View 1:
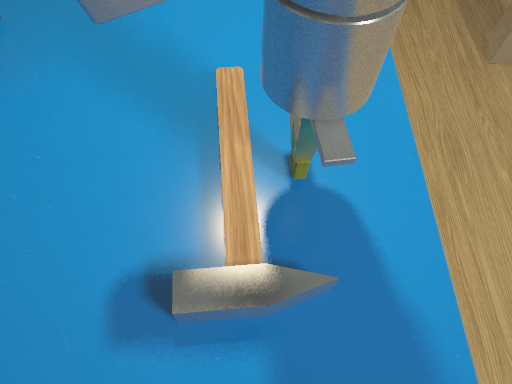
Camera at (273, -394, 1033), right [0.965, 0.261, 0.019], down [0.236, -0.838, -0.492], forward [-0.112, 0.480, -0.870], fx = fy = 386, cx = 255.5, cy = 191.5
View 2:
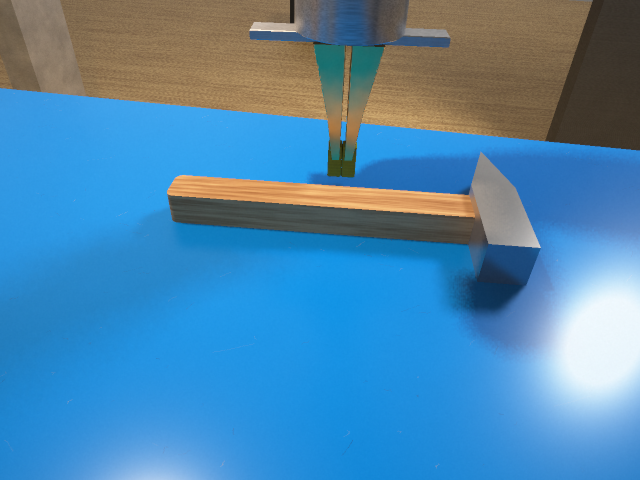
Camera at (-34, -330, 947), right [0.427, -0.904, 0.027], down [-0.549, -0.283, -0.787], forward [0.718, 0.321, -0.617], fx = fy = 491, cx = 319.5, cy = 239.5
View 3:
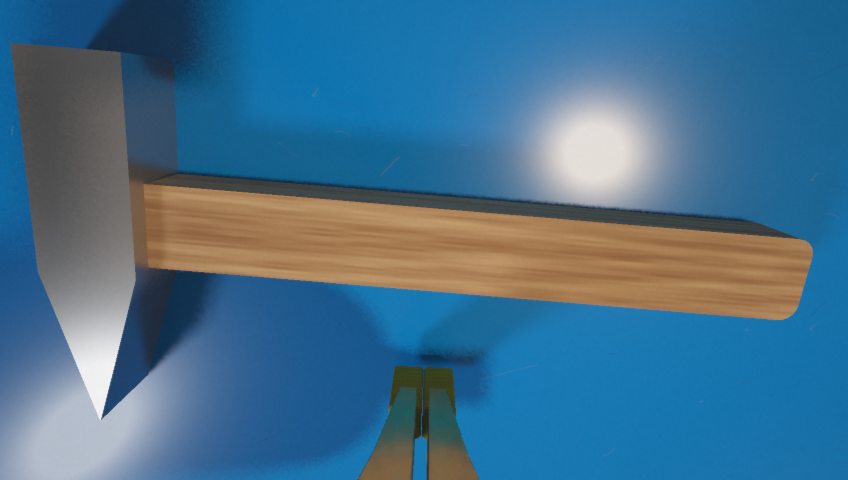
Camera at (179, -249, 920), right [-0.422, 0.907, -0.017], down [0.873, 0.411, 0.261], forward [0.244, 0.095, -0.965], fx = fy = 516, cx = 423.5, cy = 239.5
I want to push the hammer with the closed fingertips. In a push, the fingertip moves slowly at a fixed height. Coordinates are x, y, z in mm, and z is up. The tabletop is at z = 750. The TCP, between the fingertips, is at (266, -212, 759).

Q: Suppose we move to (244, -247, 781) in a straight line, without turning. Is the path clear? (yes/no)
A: yes
